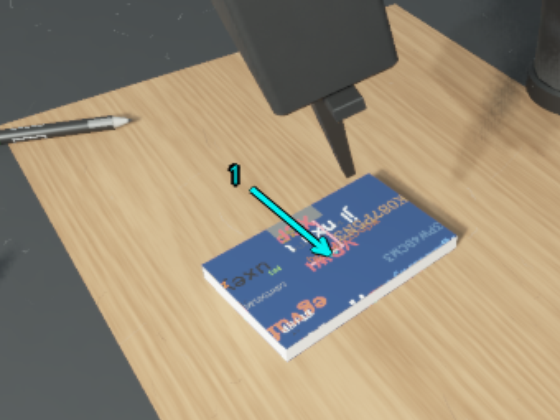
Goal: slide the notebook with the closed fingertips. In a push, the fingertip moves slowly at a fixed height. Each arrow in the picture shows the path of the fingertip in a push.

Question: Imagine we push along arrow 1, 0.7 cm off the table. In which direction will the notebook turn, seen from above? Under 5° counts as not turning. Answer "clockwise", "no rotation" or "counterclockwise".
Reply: no rotation
